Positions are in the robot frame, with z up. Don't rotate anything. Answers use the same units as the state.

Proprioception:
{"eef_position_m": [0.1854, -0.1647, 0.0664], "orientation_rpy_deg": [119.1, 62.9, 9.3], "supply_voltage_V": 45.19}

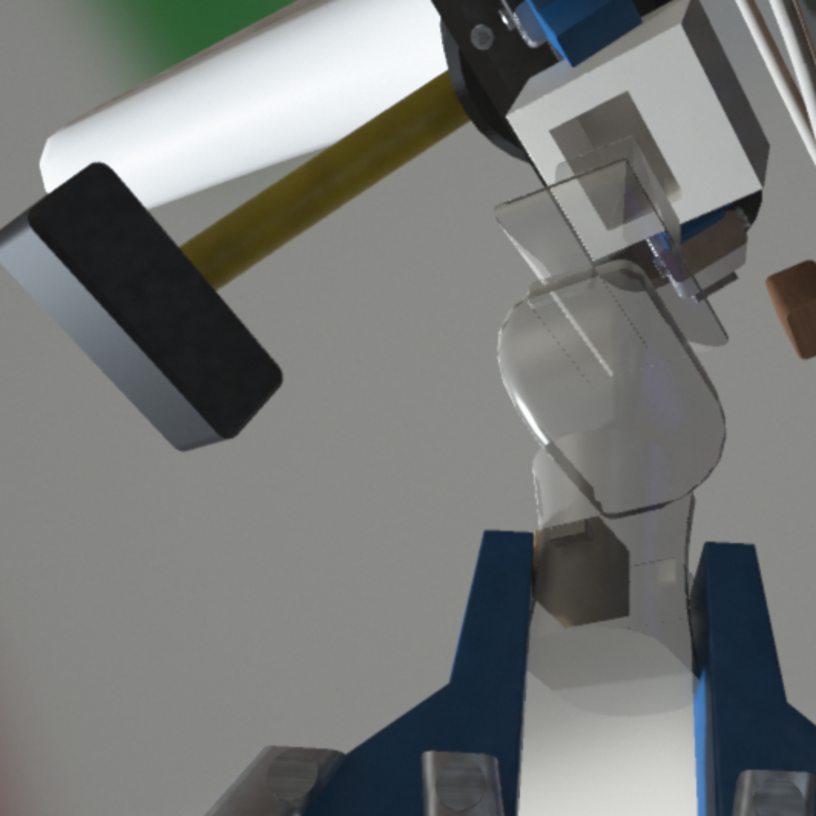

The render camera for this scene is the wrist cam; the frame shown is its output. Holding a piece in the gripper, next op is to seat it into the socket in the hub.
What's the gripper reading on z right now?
0.0664 m
